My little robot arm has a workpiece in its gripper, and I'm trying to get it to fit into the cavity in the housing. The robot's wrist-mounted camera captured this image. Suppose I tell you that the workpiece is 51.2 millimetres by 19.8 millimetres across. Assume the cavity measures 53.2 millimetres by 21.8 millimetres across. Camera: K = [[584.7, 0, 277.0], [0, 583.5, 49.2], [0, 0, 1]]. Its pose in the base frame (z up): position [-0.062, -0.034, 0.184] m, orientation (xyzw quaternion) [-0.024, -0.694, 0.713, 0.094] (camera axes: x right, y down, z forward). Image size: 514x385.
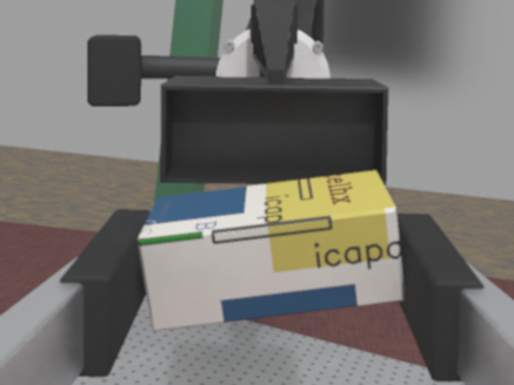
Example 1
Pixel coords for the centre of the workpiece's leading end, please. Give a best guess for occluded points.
(272, 222)
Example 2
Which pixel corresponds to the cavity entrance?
(274, 135)
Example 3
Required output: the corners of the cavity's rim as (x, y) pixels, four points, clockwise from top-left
(165, 89), (383, 92), (381, 180), (165, 178)
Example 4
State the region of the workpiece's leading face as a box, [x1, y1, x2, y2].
[161, 172, 380, 272]
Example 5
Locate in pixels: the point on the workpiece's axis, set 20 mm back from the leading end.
(272, 265)
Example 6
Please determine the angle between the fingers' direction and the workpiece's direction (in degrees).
4°
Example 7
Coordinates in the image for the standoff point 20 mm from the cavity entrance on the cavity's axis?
(275, 153)
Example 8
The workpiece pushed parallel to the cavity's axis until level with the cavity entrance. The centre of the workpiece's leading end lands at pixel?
(271, 214)
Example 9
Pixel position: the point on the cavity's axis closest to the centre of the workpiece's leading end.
(274, 140)
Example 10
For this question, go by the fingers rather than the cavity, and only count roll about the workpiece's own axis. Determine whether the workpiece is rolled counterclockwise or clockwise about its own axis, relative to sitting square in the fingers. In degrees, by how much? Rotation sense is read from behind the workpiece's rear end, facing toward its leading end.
Counterclockwise, 8°
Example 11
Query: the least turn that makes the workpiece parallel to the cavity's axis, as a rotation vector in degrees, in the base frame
[5, -1, -1]
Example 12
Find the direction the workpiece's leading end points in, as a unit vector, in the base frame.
[-0.13, -0.98, 0.16]
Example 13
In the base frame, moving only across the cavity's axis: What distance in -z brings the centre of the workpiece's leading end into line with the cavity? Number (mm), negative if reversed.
-20
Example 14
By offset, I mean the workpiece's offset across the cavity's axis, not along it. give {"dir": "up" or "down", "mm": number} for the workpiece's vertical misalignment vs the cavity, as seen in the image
{"dir": "down", "mm": 20}
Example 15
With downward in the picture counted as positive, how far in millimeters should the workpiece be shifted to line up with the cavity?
-20 mm
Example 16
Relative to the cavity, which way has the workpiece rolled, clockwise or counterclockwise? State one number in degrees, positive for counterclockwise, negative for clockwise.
8
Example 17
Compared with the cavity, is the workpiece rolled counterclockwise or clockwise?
Counterclockwise
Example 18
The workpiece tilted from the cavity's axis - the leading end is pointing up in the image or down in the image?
Up
